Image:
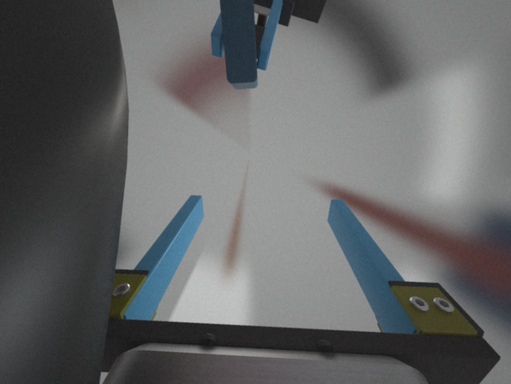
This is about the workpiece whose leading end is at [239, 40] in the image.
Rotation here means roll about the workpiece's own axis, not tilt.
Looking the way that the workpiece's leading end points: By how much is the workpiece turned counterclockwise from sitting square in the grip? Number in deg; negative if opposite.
-17
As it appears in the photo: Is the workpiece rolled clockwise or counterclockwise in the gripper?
Counterclockwise
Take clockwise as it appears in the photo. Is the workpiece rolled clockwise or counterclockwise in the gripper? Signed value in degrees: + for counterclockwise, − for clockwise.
17
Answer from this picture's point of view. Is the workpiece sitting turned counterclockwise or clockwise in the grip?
Counterclockwise
